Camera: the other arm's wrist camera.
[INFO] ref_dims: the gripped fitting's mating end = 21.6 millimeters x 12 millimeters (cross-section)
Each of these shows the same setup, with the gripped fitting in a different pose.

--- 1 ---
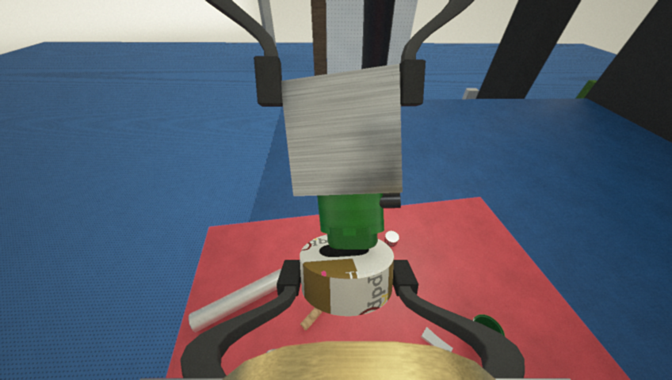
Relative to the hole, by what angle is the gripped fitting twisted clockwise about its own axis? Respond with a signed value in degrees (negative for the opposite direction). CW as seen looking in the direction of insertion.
18.2
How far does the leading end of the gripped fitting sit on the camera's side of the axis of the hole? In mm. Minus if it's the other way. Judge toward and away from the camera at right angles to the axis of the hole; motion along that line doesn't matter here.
0.4
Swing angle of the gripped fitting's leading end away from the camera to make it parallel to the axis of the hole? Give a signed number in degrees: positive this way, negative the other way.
1.4
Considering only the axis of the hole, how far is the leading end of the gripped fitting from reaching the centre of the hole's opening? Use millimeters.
3.2 mm

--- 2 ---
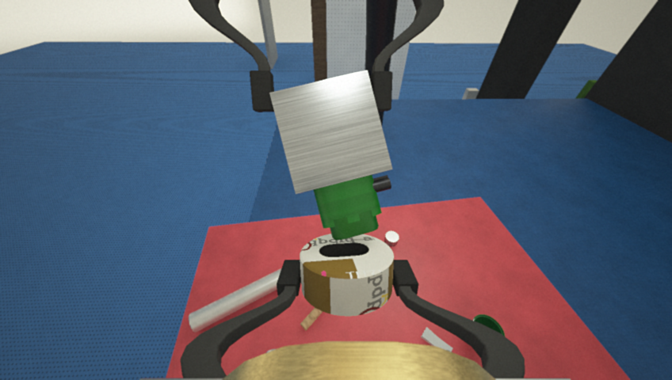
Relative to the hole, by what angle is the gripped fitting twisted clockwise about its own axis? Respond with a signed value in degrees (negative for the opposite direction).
1.9
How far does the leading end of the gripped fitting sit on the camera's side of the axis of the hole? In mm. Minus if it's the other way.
-5.0
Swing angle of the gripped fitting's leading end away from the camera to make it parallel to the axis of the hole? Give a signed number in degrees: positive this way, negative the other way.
11.5
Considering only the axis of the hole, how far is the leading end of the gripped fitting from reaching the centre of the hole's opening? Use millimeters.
5.5 mm

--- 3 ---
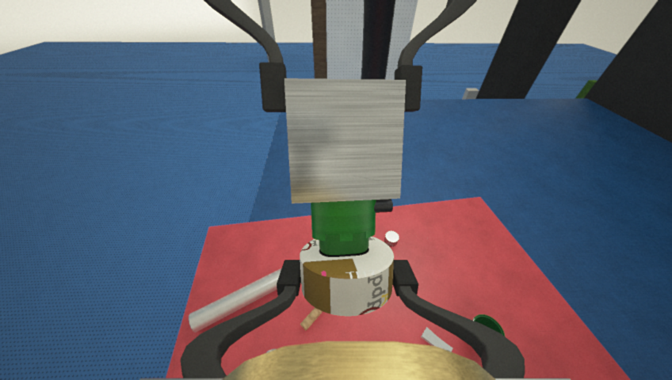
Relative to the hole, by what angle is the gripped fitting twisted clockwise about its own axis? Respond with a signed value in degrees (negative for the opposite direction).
0.0
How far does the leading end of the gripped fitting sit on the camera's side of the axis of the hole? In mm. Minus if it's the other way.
0.0
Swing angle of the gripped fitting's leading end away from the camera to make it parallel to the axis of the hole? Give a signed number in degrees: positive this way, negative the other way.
0.0
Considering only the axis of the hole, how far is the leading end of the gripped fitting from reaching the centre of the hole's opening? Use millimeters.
0.8 mm

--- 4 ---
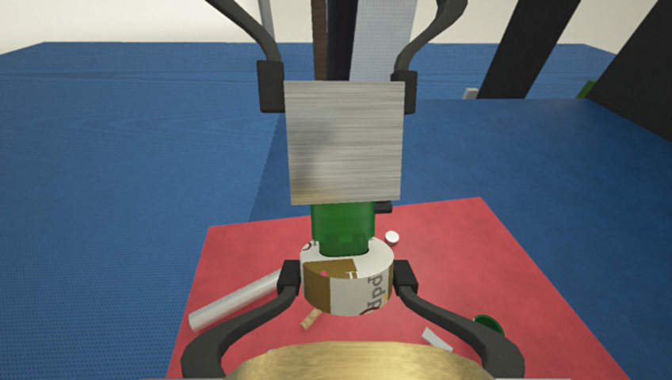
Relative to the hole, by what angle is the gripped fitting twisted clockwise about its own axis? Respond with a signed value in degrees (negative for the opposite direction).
0.0
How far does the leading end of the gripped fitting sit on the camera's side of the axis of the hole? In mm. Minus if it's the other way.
0.1
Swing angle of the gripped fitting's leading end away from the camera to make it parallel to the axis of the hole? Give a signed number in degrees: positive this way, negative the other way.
0.0
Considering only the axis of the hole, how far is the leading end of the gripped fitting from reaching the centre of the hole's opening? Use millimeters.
0.2 mm

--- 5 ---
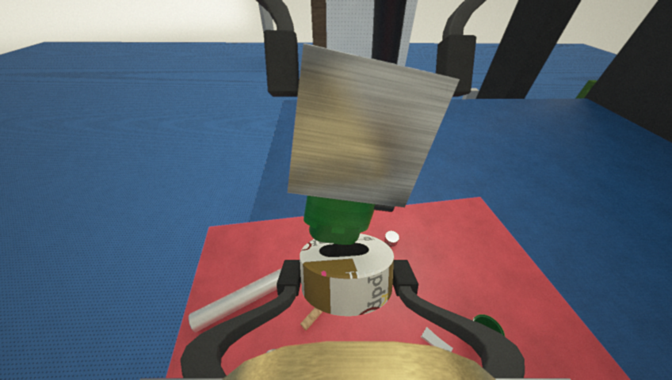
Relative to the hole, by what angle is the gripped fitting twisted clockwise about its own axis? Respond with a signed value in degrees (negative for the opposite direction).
1.3
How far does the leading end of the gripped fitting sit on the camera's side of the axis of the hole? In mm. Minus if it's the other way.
0.8
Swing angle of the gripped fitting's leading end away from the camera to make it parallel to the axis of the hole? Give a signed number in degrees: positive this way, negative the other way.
-18.3
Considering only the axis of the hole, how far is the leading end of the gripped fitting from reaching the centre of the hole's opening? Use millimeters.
7.7 mm

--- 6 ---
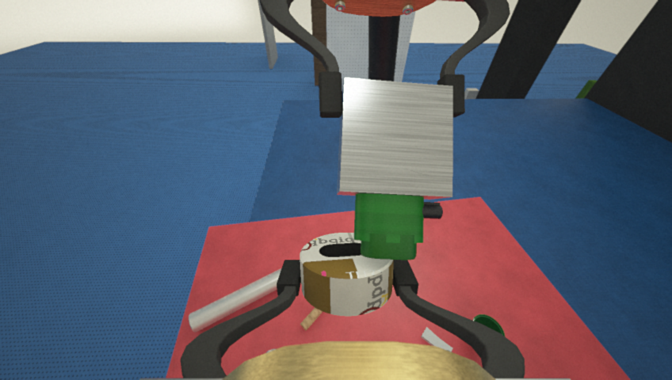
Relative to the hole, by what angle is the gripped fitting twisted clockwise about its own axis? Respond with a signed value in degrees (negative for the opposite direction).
4.0
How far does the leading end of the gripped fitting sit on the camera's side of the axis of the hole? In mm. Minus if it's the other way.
8.6
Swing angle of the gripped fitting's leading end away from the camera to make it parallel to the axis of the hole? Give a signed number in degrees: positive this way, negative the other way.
18.2
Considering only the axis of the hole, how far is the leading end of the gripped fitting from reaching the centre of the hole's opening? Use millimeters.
2.3 mm

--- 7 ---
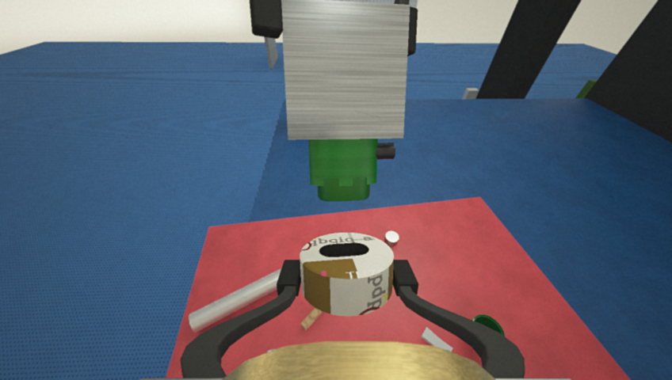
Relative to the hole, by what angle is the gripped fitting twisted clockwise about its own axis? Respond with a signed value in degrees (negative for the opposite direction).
0.0
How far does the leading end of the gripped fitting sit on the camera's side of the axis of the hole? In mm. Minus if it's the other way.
0.1
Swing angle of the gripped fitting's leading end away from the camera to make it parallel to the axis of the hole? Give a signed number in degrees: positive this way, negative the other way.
0.2
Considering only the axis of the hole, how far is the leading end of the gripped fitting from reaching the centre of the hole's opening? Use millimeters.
23.5 mm

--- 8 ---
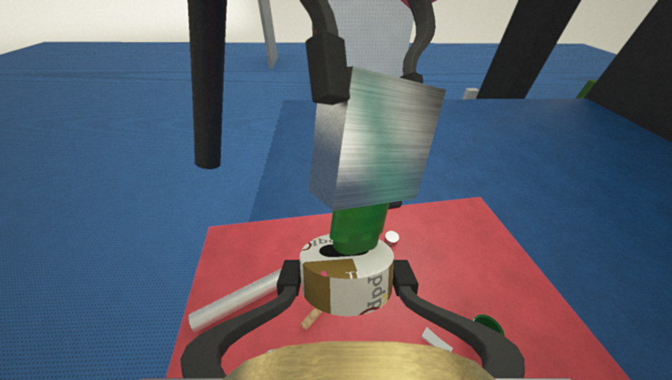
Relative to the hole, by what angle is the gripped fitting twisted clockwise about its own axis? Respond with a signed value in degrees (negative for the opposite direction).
-25.3
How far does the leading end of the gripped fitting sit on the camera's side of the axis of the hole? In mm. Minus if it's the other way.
-0.8
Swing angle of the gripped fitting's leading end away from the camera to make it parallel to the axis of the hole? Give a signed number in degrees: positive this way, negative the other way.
-7.2
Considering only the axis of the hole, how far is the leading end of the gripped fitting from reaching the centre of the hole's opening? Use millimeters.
1.9 mm
